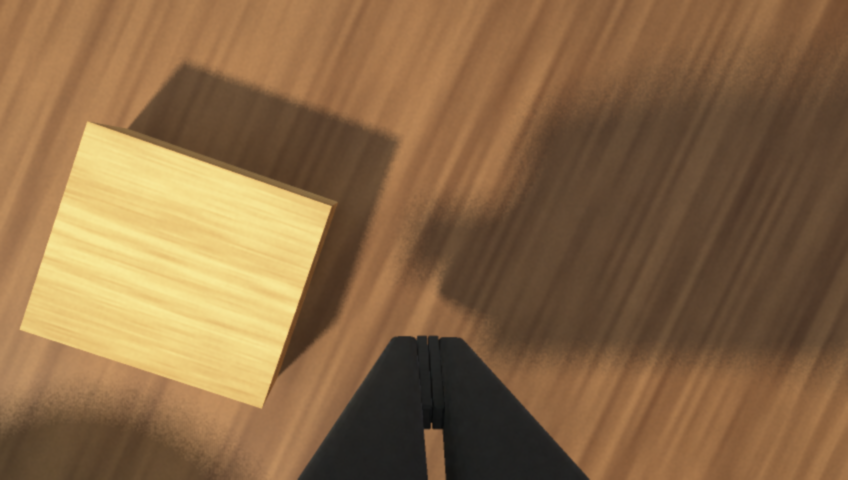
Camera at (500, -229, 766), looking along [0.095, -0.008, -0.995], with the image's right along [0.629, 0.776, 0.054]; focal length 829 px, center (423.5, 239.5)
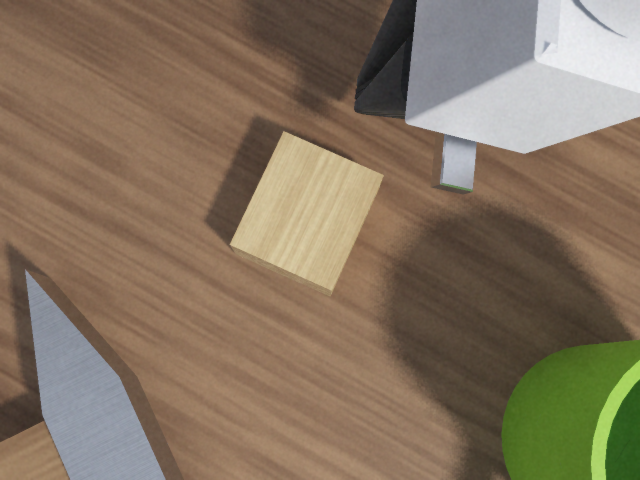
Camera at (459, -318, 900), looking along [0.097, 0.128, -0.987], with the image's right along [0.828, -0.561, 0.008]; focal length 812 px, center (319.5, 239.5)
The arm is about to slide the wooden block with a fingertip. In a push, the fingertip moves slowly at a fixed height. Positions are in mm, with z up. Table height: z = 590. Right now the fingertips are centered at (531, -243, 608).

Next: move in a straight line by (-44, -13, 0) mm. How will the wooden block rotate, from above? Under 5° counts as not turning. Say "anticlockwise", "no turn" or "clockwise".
anticlockwise
